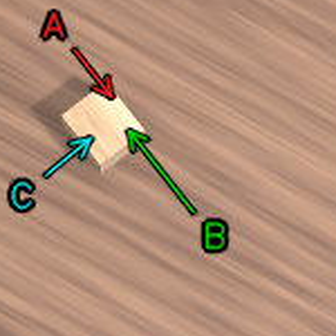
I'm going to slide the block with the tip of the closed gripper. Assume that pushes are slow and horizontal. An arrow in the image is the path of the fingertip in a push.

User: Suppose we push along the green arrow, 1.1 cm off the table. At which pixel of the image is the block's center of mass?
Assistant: [103, 128]

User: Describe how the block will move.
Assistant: It slides, and turns counterclockwise by about 20° (seen from above).
